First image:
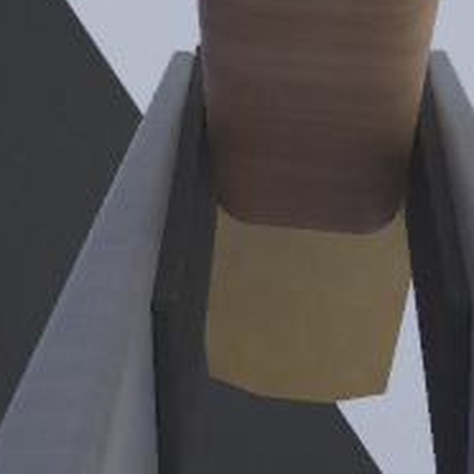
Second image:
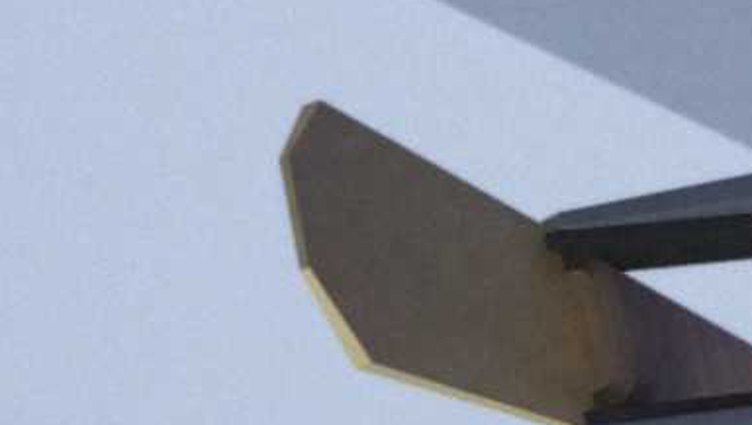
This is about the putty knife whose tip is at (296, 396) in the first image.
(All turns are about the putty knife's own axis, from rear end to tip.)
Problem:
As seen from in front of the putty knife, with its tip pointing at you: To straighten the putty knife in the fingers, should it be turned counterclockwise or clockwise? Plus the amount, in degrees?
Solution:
Clockwise, 4.8 degrees
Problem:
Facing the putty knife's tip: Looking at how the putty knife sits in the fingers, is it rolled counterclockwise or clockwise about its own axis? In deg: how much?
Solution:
Counterclockwise, 4.8 degrees
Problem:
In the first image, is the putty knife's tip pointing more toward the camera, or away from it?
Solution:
Away
